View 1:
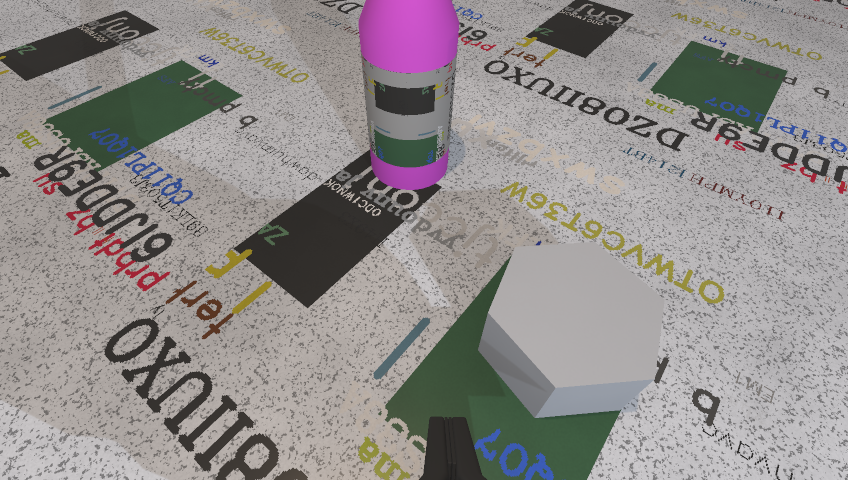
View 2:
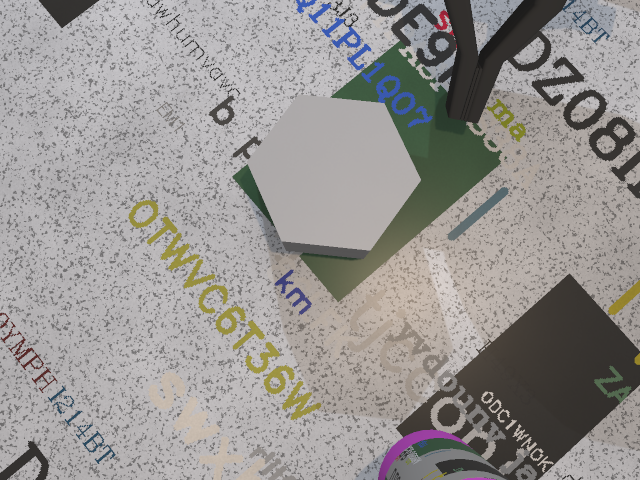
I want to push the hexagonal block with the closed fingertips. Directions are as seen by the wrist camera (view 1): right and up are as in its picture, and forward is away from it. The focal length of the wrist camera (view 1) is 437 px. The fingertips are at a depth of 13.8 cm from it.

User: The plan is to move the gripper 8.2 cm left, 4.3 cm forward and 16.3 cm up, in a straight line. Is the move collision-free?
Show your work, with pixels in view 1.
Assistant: Path of the gripper's tip: [446, 440] to [245, 1]
Height above the table: 0.9 cm to 7.6 cm
Nothing is in the way.
Answer: Yes

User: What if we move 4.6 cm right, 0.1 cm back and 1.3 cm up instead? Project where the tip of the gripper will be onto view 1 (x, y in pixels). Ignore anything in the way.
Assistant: [593, 401]

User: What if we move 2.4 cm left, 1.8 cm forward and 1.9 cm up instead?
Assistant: [378, 365]
